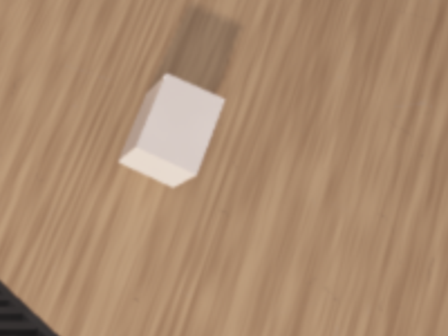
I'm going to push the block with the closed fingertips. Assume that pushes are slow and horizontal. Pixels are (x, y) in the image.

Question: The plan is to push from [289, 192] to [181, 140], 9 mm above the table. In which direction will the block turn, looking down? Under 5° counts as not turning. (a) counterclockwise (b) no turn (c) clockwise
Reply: b
